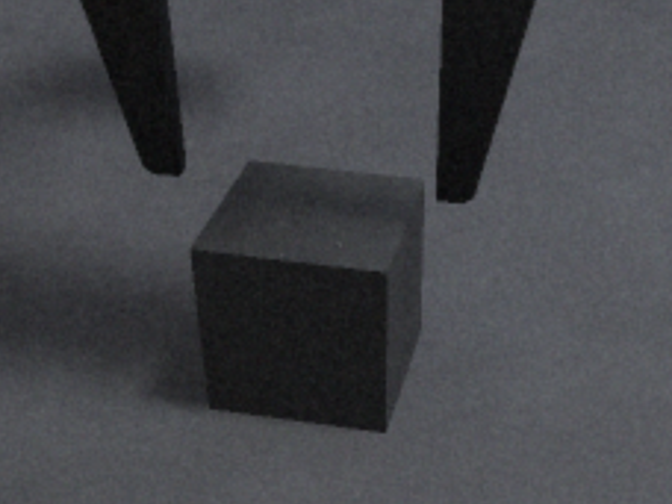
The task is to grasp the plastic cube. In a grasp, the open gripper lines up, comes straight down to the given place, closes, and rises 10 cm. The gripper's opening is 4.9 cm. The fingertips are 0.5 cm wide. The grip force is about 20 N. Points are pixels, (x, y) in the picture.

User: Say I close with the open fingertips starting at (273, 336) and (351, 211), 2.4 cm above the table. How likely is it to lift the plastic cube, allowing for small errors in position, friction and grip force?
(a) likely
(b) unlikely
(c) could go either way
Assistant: a
